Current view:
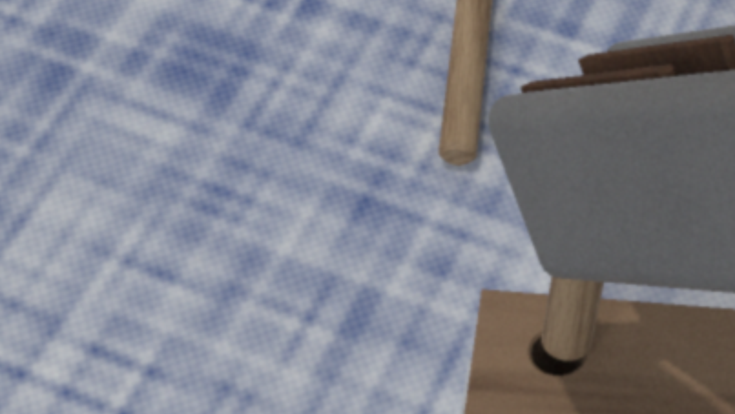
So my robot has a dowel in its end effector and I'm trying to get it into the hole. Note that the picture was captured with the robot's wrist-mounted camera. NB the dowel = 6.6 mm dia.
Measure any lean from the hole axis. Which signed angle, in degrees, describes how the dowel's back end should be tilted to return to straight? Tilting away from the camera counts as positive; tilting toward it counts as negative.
-3°
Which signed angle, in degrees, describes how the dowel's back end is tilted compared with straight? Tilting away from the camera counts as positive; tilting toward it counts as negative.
+3°
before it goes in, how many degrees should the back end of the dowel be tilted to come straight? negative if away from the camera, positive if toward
+3°
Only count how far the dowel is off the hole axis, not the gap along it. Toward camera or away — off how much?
1 mm away from the camera.
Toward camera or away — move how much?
1 mm toward the camera.
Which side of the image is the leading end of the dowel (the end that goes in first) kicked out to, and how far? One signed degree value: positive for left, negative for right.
4°
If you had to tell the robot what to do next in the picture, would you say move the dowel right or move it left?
I'd say move it left.
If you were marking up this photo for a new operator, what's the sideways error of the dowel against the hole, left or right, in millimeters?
Right, 1 mm
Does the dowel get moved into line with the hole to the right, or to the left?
left
